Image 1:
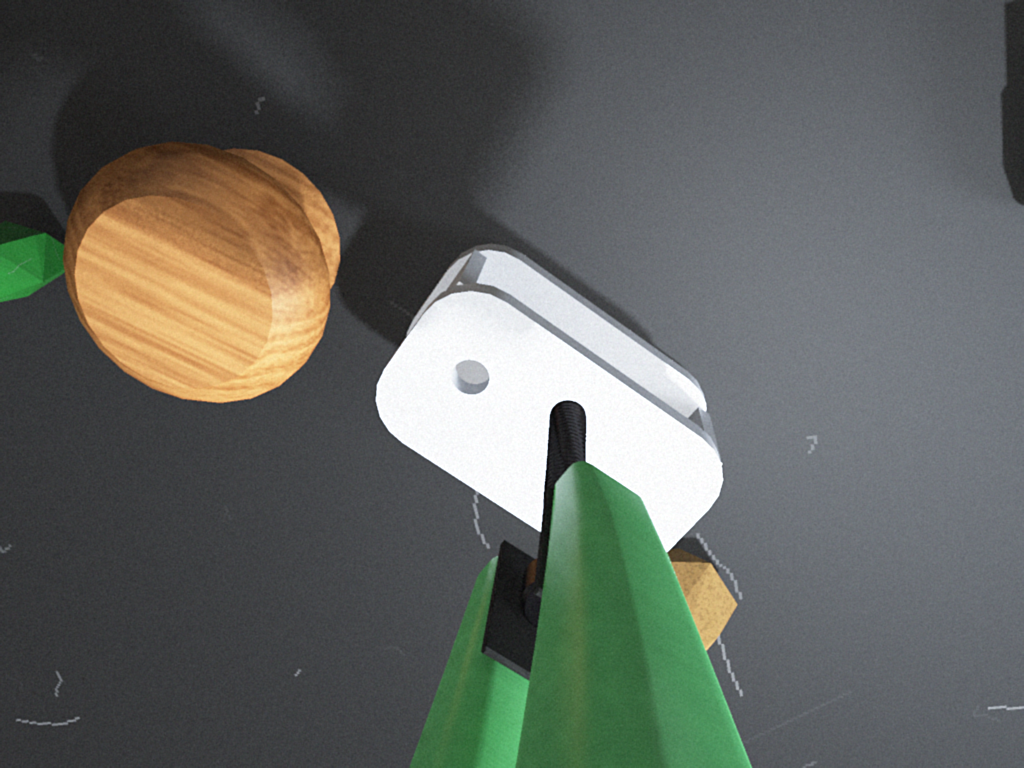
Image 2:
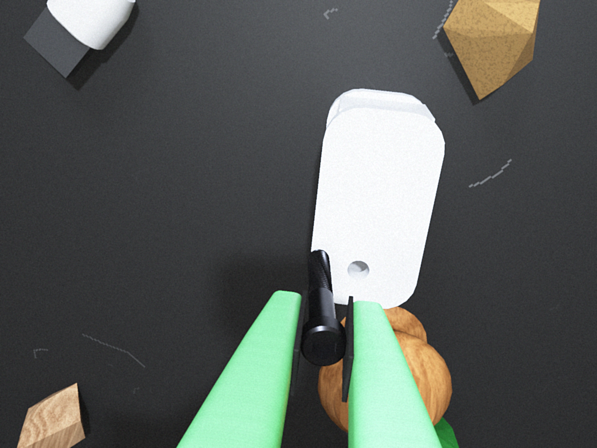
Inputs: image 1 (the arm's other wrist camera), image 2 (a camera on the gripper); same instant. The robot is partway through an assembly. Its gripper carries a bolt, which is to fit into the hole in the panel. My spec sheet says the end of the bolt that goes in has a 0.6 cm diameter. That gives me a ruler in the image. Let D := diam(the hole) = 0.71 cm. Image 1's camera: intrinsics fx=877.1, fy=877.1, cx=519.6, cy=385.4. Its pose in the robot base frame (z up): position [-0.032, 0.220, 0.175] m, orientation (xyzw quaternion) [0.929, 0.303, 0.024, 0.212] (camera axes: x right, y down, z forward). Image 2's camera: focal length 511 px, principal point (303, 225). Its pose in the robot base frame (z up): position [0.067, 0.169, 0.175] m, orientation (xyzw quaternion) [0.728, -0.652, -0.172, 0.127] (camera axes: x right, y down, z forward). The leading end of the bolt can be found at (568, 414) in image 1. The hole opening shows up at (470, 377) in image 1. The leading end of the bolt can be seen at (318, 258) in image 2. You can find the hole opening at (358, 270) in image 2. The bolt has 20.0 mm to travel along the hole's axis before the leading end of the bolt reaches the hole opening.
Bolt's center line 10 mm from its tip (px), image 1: (566, 450)
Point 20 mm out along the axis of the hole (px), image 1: (453, 427)
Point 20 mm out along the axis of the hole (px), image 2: (359, 304)
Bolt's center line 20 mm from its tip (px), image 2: (320, 293)
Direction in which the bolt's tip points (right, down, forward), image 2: [0.00, -0.35, 0.94]
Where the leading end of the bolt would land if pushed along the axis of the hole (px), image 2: (322, 228)
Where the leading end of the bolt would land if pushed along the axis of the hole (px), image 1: (571, 365)
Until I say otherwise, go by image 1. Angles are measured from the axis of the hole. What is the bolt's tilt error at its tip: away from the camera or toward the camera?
The tip is off by 5° toward the camera.
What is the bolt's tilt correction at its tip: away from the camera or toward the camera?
The tip needs 5° away from the camera.
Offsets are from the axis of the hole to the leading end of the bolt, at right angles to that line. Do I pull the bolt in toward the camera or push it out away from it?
Push it out away from the camera, 6 mm.
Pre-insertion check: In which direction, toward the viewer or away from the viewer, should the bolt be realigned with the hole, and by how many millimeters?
Away from the viewer, 6 mm
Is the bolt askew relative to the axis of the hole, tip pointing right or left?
Left
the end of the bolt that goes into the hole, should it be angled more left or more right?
right
